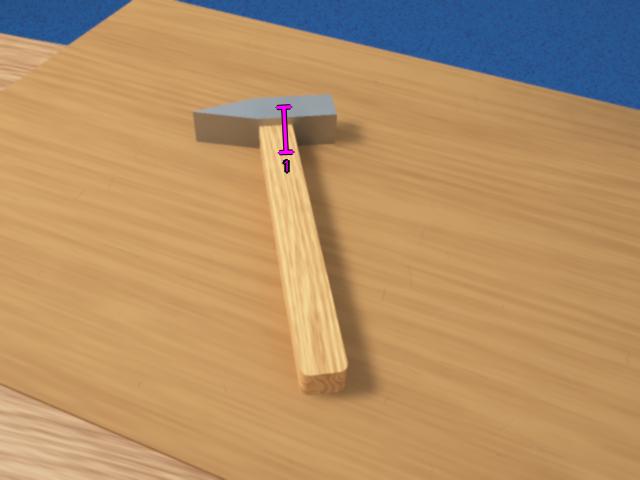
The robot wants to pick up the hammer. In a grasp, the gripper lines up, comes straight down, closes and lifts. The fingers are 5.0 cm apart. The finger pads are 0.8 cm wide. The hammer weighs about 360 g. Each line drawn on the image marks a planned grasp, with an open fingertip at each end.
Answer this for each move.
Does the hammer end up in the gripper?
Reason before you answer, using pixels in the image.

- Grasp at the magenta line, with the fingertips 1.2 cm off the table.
Open fingertips: (283, 107) and (286, 152)
Way in: a finger hits the hammer at (294, 153).
Answer: No
